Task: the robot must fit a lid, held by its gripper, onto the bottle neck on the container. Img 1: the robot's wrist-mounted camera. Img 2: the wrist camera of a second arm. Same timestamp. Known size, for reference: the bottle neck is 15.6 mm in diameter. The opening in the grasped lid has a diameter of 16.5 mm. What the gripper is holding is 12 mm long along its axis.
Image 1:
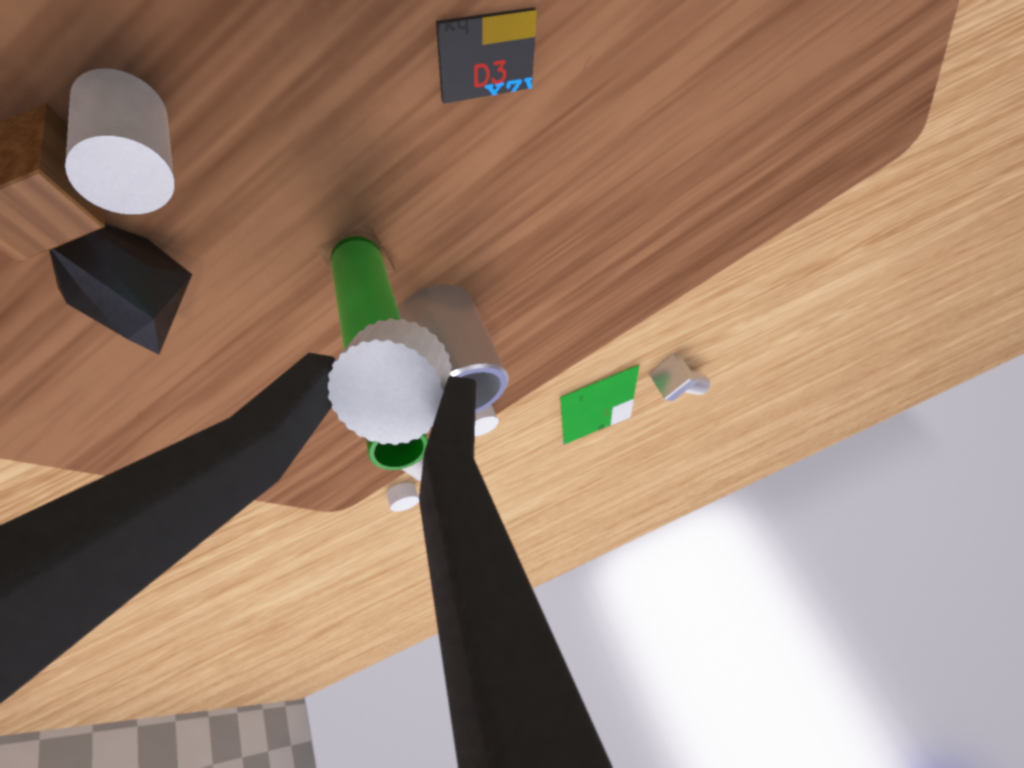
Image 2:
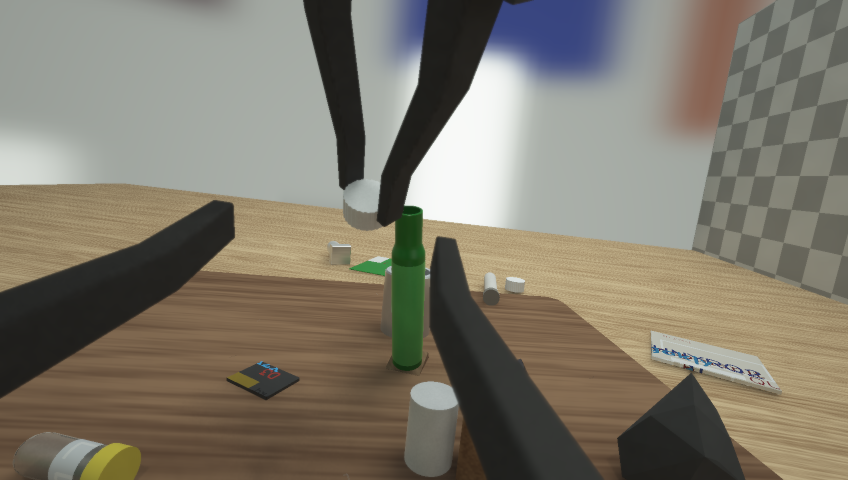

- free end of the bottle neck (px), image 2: (409, 210)
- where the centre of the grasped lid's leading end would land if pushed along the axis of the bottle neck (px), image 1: (393, 348)
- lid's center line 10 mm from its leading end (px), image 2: (367, 198)
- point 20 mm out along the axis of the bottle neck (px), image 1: (413, 511)
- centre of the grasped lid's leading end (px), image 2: (366, 213)
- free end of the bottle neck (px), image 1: (399, 450)
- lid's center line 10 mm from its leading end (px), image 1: (388, 389)
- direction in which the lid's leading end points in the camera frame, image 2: [-0.15, 0.65, 0.74]
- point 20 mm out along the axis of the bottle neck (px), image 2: (409, 174)
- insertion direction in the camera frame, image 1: [-0.31, -0.63, 0.72]
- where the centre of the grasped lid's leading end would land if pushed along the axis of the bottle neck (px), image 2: (367, 228)
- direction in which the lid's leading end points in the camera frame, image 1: [0.03, -0.42, 0.91]
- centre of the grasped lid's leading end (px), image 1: (399, 369)

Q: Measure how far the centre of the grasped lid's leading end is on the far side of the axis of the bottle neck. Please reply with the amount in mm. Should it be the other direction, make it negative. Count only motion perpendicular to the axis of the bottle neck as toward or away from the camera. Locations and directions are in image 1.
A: -32.3

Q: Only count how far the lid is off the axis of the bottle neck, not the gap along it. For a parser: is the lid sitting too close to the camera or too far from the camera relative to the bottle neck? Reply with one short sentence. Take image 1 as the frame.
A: It is too close to the camera.

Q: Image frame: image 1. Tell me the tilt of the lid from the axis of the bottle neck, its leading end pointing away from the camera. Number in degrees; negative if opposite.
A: 18

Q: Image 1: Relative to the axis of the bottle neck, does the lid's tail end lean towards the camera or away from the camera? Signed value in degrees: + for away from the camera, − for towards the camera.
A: -18

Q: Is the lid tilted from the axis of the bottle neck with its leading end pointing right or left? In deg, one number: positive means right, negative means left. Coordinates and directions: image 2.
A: -5

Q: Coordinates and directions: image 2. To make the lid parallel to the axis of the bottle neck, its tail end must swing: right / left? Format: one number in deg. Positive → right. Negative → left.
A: -5
